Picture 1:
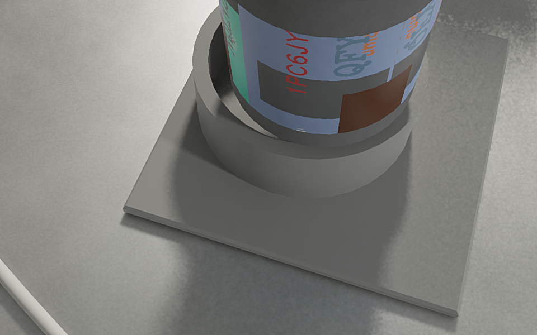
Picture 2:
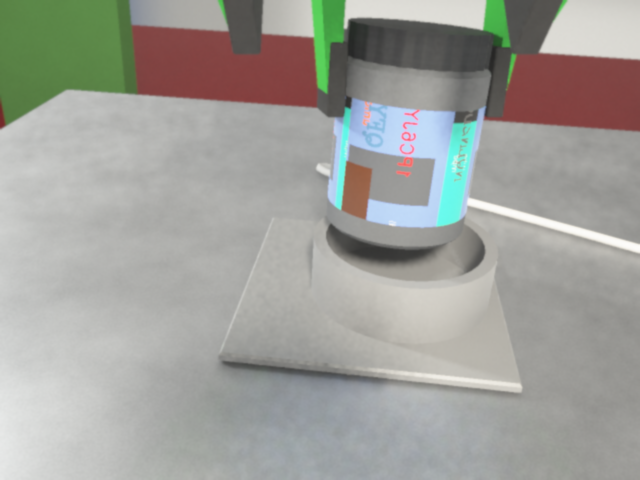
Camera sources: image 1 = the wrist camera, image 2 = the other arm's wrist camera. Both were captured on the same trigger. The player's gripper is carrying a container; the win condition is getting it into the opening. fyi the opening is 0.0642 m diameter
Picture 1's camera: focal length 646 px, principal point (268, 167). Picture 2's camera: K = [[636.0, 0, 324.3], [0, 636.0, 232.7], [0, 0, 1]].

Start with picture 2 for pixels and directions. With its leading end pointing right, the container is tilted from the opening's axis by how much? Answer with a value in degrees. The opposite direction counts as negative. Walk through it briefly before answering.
Leading end at (393, 223)
50 mm back along its center line: (410, 101)
If it were straight, that would be at (406, 104)
The difference has a component of 2.7 px right
At about 2.67 px/mm, that's 2.7 / 2.67 = 1.0 mm
Its back end leans asin(1.0 / 50) = 1° that way, so its leading end points left
Answer: -1
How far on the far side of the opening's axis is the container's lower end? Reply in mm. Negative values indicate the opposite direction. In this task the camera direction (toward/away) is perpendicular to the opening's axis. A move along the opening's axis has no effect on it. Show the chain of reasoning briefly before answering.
Picture 2: leading end at (393, 223), opening at (405, 239)
Picture 1: leading end at (322, 68), opening at (310, 58)
Let g be the gap along the axis, d the offset away from picture 2's camera, and s the offset to the right in picture 2
s ≈ -5.4 mm
In picture 2 it looks 5.9 mm out along the axis: 0.89 g + 0.46 d + 0.01 s = 5.9
In picture 1 it looks -2.7 mm out along the axis: 0.64 g - 0.74 d + 0.19 s = -2.7
Solving: g = 3.8 mm, d = 5.6 mm
Answer: +5.6
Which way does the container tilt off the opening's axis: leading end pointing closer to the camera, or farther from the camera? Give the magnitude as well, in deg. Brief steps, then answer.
Leading end at (393, 223)
50 mm back along its center line: (410, 101)
If it were straight, that would be at (406, 104)
The difference has a component of 3.4 px farther from the camera
At about 0.73 px/mm, that's 3.4 / 0.73 = 4.7 mm
Its back end leans asin(4.7 / 50) = 5° that way, so its leading end points closer to the camera
Answer: 5 degrees closer
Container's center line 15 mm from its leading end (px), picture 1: (324, 38)
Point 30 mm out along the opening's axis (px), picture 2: (413, 170)
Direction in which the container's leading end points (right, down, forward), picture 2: [-0.09, 0.92, 0.38]
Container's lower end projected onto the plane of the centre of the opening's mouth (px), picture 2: (392, 231)
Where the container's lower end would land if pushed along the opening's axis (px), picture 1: (321, 76)
